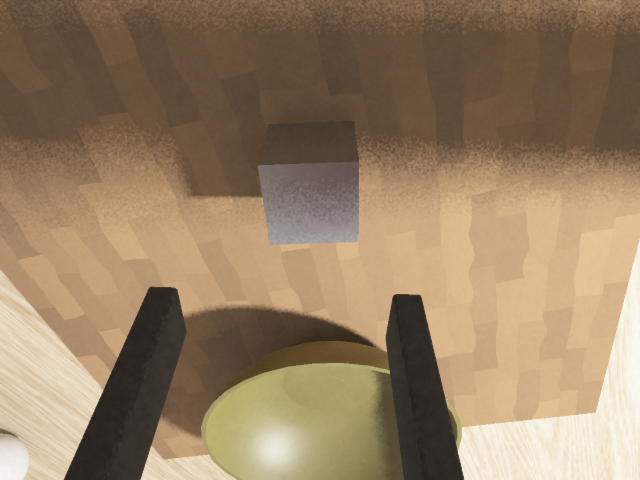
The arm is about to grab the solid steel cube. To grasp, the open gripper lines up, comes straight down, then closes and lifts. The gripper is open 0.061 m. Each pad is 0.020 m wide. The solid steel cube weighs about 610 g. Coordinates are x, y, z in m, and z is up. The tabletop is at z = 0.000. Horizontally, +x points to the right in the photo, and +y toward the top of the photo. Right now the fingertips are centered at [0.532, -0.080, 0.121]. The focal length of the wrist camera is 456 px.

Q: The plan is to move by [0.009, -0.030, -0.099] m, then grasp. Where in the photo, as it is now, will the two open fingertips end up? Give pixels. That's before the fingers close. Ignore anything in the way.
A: [258, 209] and [378, 213]

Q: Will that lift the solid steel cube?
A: Yes
